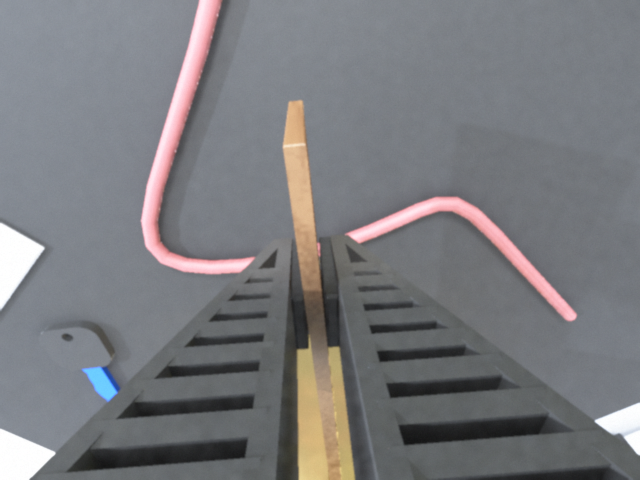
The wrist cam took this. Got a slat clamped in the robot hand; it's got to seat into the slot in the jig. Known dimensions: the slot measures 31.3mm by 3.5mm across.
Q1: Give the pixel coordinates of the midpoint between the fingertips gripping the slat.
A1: [312, 260]

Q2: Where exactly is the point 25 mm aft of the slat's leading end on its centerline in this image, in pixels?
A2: [324, 372]

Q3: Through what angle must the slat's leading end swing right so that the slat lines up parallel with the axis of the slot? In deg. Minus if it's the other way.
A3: -2

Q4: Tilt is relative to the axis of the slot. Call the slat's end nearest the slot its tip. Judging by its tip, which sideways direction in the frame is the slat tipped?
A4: Right

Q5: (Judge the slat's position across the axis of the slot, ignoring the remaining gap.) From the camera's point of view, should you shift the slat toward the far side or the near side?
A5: The far side

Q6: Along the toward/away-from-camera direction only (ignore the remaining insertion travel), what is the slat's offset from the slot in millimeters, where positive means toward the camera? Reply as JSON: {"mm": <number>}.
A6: {"mm": 1.5}

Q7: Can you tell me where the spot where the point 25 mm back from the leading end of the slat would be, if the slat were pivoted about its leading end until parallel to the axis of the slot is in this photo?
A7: [329, 371]

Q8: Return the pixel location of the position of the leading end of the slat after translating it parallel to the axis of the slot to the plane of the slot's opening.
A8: [332, 440]

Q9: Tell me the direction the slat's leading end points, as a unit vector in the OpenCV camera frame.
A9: [0.08, 0.85, 0.51]

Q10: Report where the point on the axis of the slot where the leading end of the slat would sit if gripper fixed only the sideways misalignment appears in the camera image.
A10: [331, 425]

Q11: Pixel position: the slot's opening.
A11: [331, 435]

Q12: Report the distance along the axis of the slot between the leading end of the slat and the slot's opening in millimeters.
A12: 5.1 mm

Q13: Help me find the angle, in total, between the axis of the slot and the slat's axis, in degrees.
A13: 2
